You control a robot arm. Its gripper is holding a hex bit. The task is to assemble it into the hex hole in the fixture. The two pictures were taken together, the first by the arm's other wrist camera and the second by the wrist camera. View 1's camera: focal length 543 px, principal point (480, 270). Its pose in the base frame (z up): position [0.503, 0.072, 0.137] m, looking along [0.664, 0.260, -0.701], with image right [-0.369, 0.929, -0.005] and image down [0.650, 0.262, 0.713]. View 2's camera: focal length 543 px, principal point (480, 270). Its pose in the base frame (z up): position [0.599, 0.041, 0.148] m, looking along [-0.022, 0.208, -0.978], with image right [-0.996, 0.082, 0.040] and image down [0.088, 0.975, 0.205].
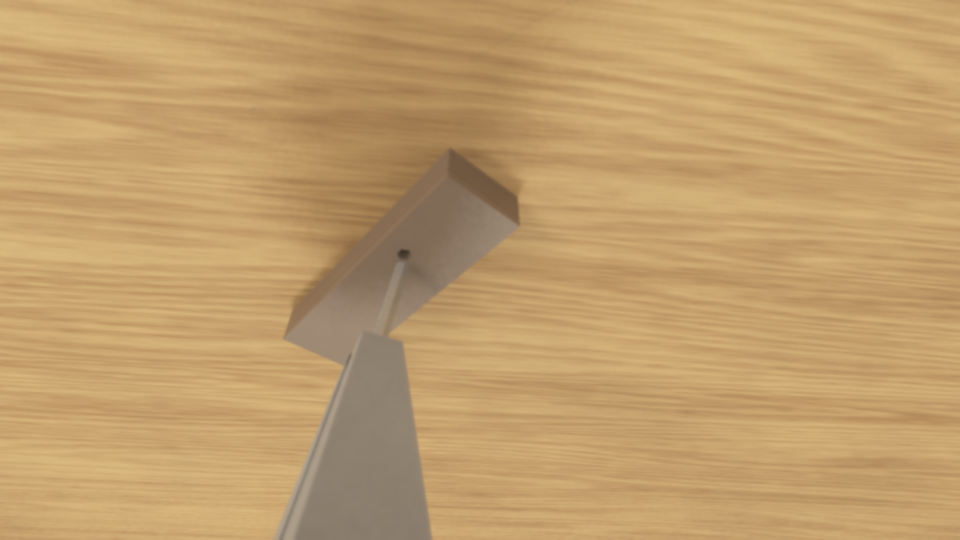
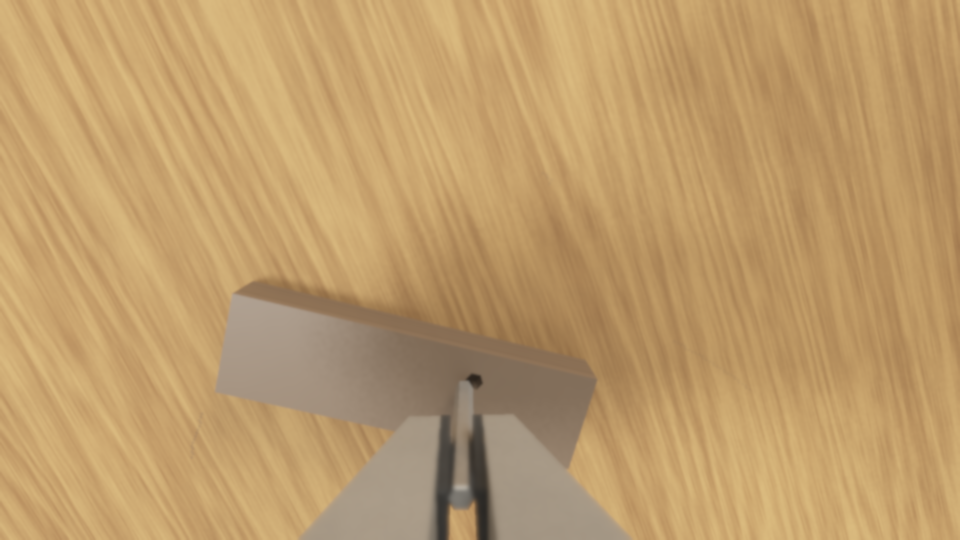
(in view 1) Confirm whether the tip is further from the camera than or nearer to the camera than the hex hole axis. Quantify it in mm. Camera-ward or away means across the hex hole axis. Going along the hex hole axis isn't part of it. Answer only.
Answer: Further, 2.3 mm
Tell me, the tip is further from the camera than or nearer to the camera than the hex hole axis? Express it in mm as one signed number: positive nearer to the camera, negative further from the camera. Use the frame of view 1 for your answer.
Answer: -2.3
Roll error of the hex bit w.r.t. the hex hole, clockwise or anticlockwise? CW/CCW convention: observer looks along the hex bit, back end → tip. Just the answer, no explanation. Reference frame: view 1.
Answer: Anticlockwise
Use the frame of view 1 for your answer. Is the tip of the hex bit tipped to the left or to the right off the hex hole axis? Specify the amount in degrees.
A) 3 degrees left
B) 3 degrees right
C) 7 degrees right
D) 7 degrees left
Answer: C
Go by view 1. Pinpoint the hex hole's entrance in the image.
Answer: (404, 254)
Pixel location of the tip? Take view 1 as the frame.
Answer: (402, 266)
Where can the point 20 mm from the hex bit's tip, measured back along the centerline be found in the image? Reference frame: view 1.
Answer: (383, 325)
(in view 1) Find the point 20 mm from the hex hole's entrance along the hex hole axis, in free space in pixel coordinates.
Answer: (395, 314)
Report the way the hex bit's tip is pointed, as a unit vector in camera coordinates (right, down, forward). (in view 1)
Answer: [0.12, -0.69, 0.72]
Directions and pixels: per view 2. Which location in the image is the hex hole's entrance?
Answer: (474, 381)
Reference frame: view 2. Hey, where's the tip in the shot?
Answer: (464, 387)
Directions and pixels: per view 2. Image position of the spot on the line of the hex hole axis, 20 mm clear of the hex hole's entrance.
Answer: (477, 426)
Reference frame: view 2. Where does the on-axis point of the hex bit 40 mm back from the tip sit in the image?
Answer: (461, 475)
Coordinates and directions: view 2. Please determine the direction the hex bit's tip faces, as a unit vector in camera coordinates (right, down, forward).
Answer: [-0.02, -0.09, 1.00]
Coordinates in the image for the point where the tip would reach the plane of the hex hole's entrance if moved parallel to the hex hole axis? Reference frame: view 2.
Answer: (464, 384)
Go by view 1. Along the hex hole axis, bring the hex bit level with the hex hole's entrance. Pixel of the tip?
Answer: (403, 260)
